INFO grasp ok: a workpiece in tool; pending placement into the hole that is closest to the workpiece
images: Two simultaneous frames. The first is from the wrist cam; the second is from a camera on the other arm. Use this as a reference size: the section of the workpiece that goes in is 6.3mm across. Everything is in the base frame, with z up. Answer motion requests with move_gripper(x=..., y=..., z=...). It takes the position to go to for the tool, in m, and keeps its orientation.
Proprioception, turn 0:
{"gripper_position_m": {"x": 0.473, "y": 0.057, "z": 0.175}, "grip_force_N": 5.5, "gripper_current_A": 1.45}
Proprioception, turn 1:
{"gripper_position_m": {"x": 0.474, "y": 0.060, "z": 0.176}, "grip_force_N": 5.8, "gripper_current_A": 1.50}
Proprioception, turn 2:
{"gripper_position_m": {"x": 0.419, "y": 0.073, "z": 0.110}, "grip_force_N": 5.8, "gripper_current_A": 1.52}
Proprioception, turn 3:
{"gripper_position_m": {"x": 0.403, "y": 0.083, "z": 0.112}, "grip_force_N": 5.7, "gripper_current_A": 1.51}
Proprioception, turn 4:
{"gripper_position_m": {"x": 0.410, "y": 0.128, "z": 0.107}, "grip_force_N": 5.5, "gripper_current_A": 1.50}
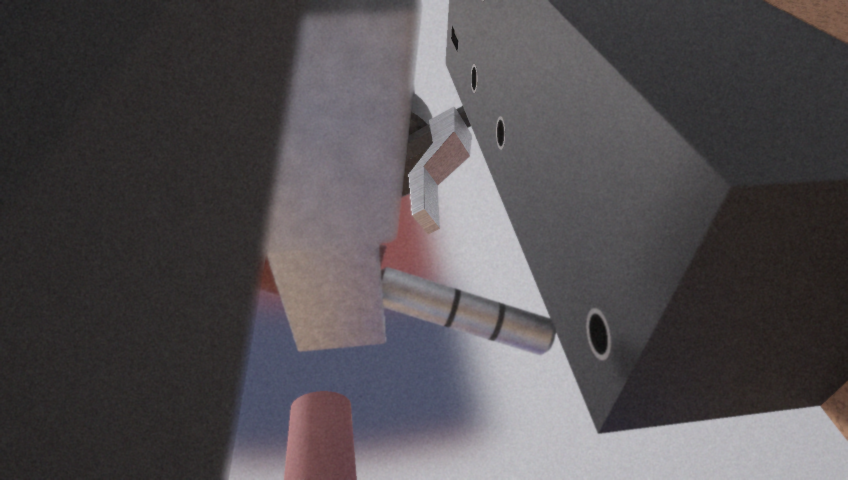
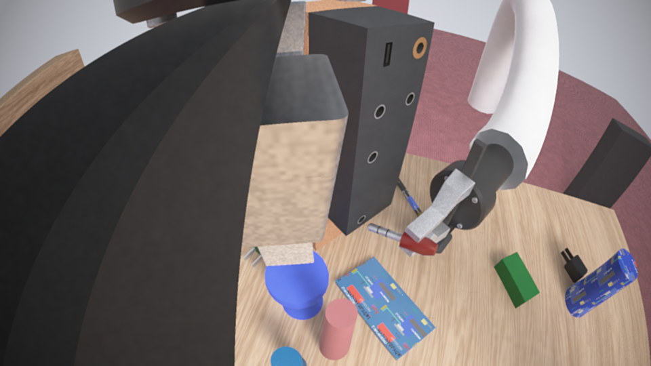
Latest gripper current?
1.50 A

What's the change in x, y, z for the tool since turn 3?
{"x": 0.007, "y": 0.045, "z": -0.005}
